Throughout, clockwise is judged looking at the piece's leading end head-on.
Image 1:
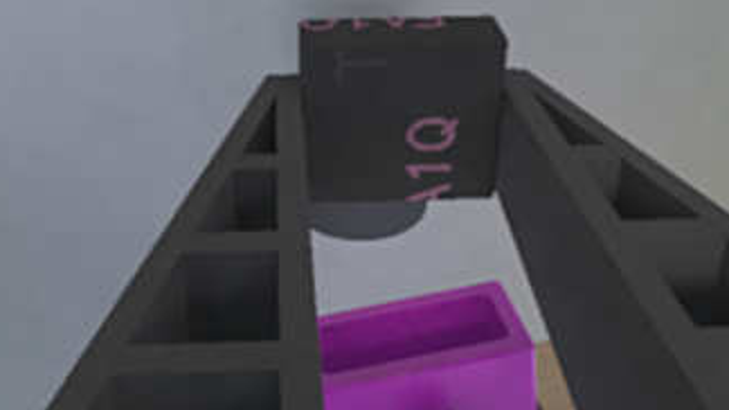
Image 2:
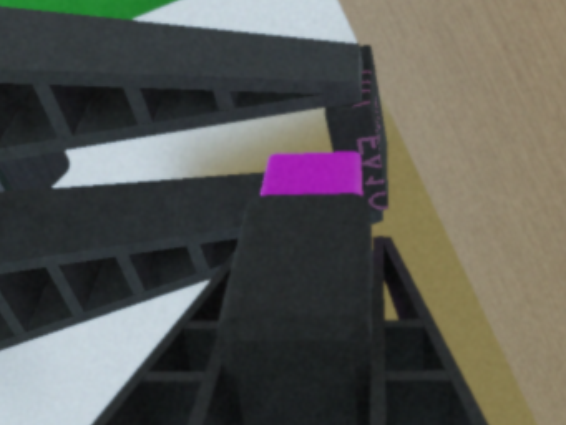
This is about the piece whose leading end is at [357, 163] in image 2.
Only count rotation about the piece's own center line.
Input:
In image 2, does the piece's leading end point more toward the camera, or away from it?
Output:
toward
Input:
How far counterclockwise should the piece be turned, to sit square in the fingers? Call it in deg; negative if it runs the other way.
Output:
0
